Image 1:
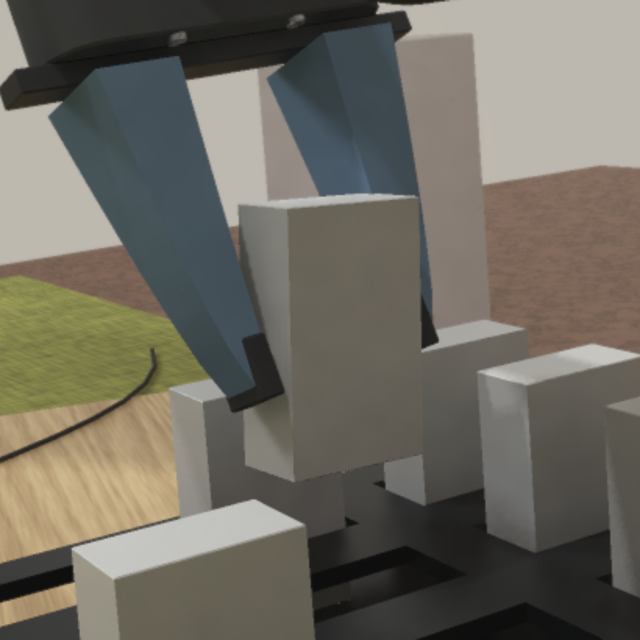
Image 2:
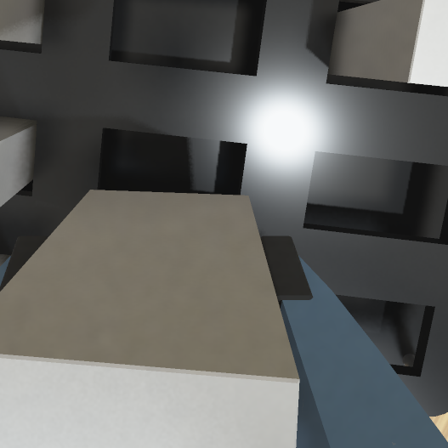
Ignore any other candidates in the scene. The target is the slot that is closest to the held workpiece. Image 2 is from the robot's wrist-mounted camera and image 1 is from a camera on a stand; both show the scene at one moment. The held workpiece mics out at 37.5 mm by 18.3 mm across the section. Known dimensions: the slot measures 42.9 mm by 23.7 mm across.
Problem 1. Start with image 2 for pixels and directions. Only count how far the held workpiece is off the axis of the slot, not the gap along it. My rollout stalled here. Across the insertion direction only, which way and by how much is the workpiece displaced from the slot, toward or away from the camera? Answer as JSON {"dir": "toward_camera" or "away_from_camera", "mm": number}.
{"dir": "away_from_camera", "mm": 6}
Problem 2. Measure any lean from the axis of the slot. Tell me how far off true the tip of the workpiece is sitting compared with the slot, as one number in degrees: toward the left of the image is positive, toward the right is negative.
-4.1°
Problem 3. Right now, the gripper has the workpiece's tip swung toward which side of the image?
Right
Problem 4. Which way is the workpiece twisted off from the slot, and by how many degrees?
Counterclockwise, 5.9°
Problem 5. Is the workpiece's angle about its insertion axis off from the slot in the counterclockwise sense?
Yes.
